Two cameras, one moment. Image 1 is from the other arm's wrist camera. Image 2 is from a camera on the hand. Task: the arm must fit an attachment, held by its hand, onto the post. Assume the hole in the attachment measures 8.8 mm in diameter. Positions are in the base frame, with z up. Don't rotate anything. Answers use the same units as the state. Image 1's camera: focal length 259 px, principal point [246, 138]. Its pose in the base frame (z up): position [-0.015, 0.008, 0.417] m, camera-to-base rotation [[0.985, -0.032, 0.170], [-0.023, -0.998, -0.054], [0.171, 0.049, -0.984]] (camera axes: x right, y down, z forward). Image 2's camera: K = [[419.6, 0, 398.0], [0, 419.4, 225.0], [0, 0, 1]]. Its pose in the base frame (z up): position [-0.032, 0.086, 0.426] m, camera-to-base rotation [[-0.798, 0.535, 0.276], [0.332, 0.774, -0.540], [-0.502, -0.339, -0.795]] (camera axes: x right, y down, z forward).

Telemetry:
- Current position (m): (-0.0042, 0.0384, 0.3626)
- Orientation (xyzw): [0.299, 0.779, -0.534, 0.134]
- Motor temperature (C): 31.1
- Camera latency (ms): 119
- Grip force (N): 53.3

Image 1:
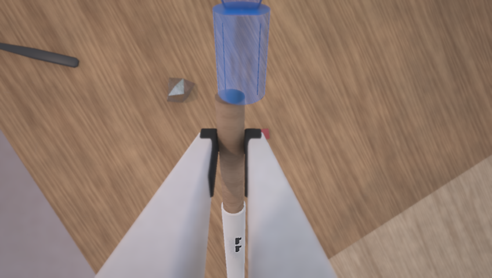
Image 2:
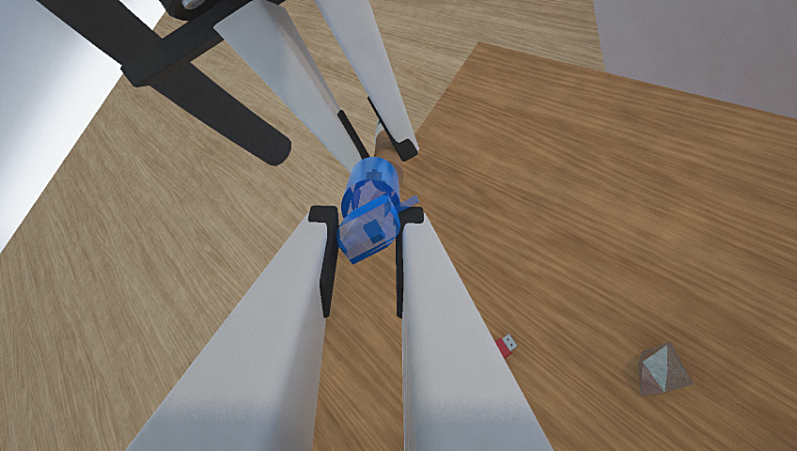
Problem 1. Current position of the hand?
(-0.0042, 0.0384, 0.3626)
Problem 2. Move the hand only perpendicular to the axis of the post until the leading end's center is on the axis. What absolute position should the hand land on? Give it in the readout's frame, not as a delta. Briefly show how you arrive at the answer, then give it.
Now at (-0.0042, 0.0384, 0.3626)
Move by (-0.0031, 0.0008, -0.0015)
x: -0.0042 - 0.0031 = -0.0073
y: 0.0384 + 0.0008 = 0.0392
z: 0.3626 - 0.0015 = 0.3611
Answer: (-0.0073, 0.0392, 0.3611)
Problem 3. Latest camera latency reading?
119 ms
